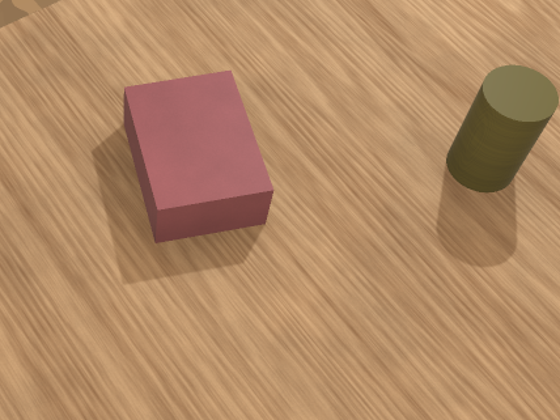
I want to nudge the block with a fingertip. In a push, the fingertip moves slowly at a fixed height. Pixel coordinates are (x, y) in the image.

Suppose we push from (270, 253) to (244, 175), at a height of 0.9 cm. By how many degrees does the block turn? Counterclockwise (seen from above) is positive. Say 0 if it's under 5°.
27
